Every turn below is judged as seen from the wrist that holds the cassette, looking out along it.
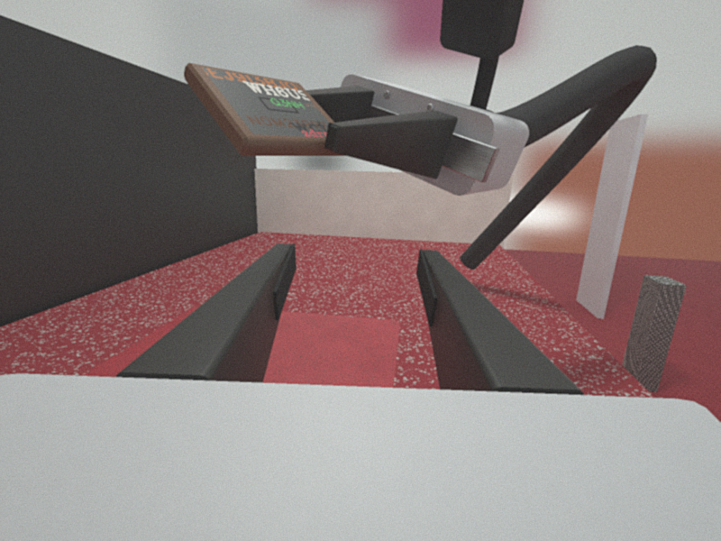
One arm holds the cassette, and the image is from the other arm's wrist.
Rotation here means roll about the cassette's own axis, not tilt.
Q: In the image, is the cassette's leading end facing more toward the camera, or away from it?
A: Toward
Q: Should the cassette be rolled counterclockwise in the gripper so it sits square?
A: No
